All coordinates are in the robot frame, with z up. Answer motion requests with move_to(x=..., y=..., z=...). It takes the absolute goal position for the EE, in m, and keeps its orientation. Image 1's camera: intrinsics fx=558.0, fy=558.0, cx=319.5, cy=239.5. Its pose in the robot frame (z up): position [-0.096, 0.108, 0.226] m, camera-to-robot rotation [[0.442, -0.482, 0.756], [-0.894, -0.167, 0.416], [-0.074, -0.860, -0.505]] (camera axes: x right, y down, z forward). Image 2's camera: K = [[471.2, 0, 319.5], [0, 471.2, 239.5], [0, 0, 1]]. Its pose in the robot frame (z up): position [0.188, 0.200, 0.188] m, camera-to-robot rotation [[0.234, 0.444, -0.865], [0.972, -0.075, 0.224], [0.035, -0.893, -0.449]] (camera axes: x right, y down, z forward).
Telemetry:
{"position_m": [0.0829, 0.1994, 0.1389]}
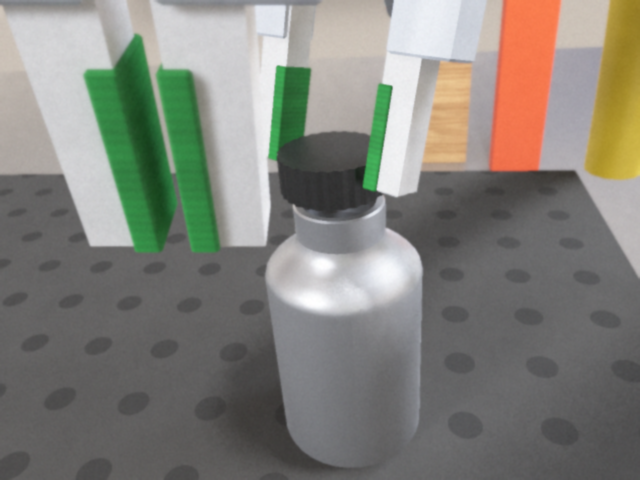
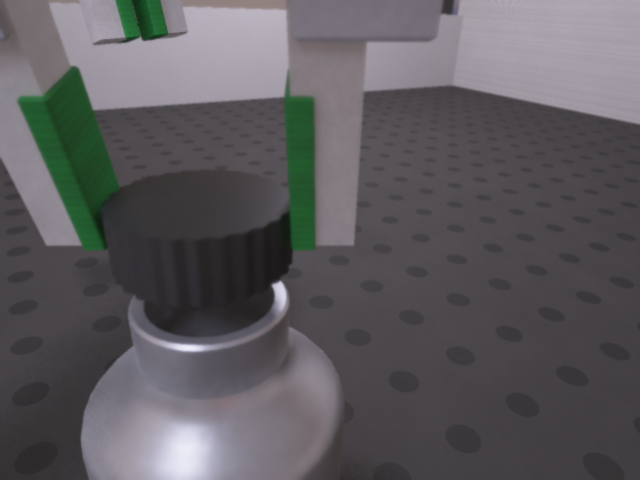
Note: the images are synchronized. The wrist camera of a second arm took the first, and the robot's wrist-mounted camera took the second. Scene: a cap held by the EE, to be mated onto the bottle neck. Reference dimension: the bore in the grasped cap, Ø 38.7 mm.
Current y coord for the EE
0.1994
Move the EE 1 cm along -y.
move_to(x=0.0829, y=0.1894, z=0.1389)
